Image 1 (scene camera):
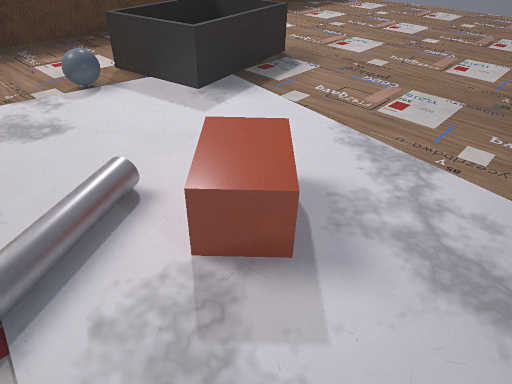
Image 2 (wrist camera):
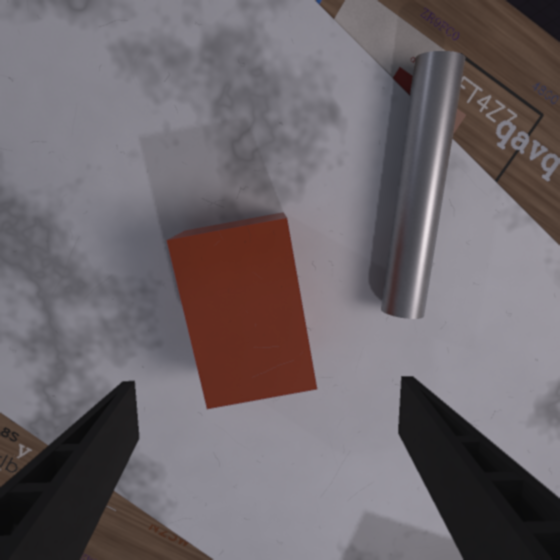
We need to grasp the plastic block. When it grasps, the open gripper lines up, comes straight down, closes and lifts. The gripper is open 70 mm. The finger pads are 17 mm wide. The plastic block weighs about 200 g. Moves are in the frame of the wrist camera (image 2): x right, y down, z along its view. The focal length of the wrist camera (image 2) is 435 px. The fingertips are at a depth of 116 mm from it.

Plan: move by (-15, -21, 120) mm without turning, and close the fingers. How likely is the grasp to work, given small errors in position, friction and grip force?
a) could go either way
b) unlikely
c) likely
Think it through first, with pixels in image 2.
Open fingertips: (182, 304) and (310, 303)
Their height above the table: 17 mm
Way in: clear.
The fingers overlap it by 29 mm from their tips.
Width at the pads: 59 mm
Once gripped, the pads press on it about 10° from head-on.
Weight: about 200 g
Center of mass: (247, 305), 1 mm horizontally from the middle of where it's gripped
The pads can hold that.
Answer: c
